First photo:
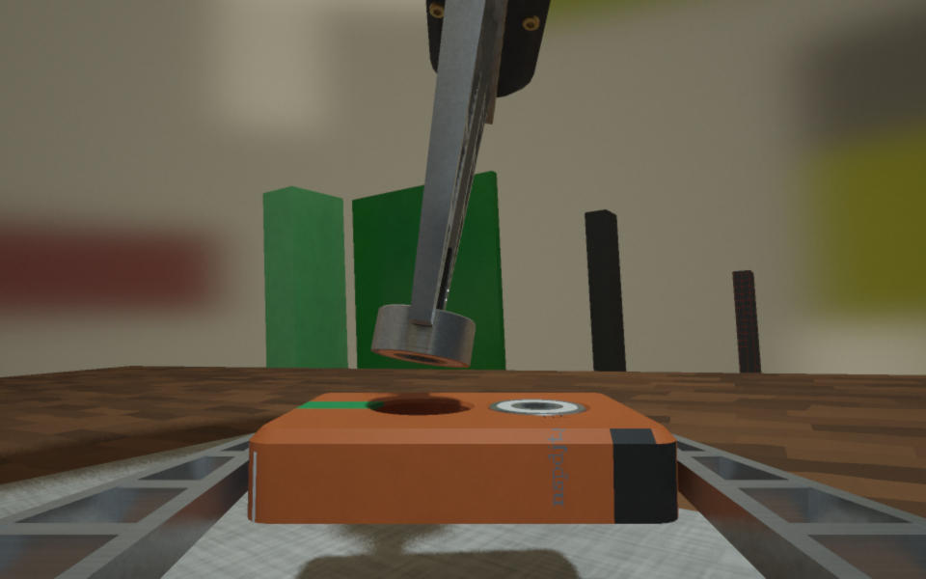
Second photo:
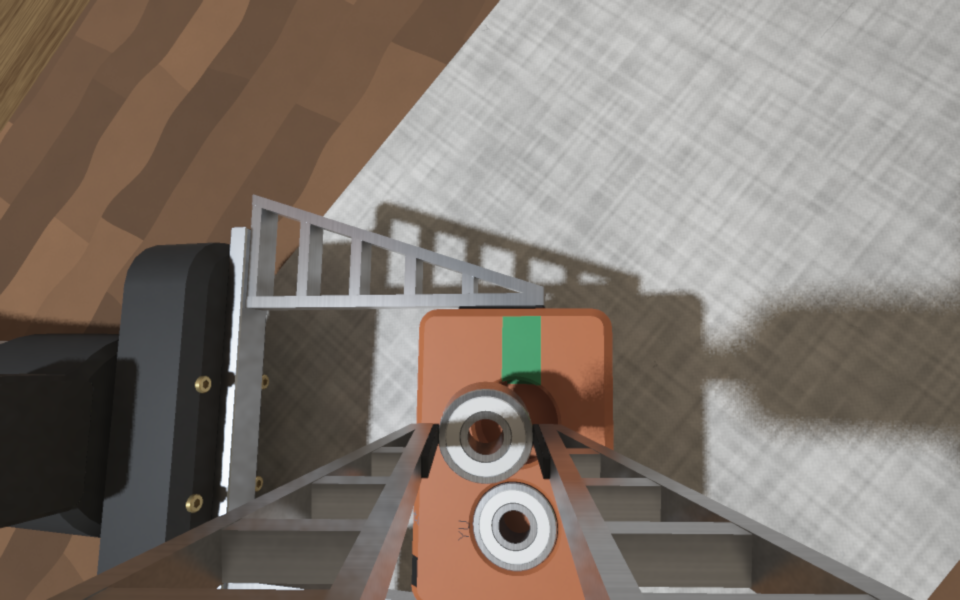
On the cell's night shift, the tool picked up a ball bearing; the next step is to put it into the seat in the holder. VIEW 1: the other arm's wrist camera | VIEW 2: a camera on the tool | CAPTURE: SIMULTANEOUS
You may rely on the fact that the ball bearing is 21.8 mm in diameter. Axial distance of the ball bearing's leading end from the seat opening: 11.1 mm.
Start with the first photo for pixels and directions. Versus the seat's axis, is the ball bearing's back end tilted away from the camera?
yes

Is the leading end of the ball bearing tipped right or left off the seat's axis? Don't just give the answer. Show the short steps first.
Leading end at (420, 358)
10 mm back along its center line: (428, 314)
If it were straight, that would be at (420, 312)
The difference has a component of 7.4 px right
At about 4.52 px/mm, that's 7.4 / 4.52 = 1.6 mm
Its back end leans asin(1.6 / 10) = 9° that way, so its leading end points left
Answer: left

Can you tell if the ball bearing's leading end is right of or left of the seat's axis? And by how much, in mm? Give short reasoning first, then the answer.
Leading end at (420, 358), seat at (422, 406)
Gap along the axis ≈ 11.1 mm
Pushed straight in, it lands at (420, 410)
Its miss has a component of 2.0 px left
Scale that way ≈ 4.5 px/mm
Offset = 2.0 / 4.5 = 0.4 mm
Answer: left, 0.4 mm

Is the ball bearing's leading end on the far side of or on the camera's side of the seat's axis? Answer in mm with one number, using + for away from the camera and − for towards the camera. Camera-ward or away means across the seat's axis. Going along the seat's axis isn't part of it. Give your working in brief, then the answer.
Leading end at (420, 358), seat at (422, 406)
Gap along the axis ≈ 11.1 mm
Pushed straight in, it lands at (420, 410)
Its miss has a component of 4.2 px towards the camera
Scale that way ≈ 0.73 px/mm
Offset = 4.2 / 0.73 = 5.8 mm
Answer: -5.8
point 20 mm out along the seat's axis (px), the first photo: (422, 318)
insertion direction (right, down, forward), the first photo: [0.00, 1.00, -0.06]
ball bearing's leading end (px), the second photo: (485, 426)
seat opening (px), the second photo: (515, 422)
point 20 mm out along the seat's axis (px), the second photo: (503, 431)
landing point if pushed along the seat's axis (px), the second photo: (493, 421)

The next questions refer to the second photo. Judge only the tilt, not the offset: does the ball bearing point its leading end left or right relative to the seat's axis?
left

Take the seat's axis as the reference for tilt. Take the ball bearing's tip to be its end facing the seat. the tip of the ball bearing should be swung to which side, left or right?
right

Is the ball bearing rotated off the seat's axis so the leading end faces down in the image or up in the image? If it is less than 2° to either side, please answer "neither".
up

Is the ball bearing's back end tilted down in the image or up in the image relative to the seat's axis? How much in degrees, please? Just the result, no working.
down, 9°
